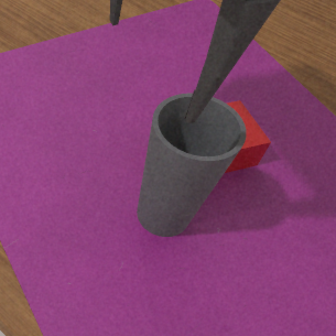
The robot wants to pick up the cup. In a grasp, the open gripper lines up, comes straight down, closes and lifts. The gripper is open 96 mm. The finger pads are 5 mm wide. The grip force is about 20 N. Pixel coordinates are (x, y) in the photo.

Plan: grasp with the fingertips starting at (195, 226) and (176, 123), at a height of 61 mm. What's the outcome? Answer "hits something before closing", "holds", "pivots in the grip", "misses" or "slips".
holds
